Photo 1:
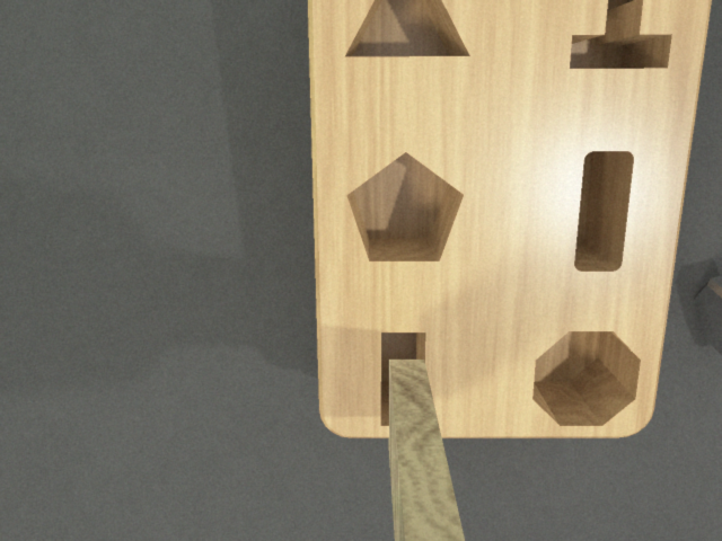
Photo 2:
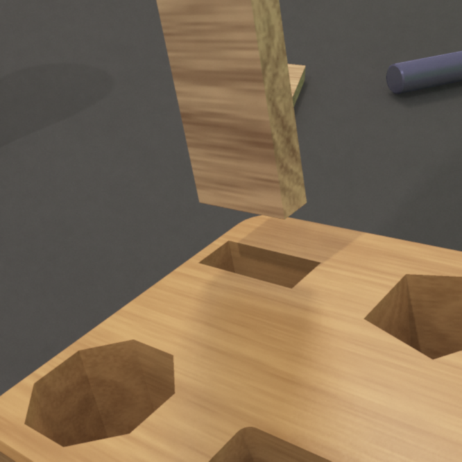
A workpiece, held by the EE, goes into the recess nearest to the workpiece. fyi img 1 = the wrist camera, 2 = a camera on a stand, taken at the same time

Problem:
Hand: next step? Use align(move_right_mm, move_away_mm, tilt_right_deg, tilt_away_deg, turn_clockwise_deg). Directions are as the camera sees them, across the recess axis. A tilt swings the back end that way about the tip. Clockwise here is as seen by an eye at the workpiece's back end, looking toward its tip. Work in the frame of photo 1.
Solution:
align(0.0, 1.5, 0, 0, 0)
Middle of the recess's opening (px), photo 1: (402, 380)
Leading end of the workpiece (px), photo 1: (406, 404)
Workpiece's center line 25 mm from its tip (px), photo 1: (412, 450)
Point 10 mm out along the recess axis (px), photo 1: (404, 394)
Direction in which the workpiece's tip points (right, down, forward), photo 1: [0.01, -0.27, 0.96]
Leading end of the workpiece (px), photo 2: (251, 203)
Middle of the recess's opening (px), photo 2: (257, 262)
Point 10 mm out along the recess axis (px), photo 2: (252, 232)
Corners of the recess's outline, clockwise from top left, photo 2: (198, 262), (228, 240), (321, 262), (291, 288)
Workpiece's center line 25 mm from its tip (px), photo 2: (236, 117)
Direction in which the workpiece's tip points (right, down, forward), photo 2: [0.17, 0.88, 0.45]
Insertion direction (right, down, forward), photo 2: [0.17, 0.88, 0.45]
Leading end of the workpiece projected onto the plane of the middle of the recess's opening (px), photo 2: (262, 263)
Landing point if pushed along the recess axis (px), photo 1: (402, 376)
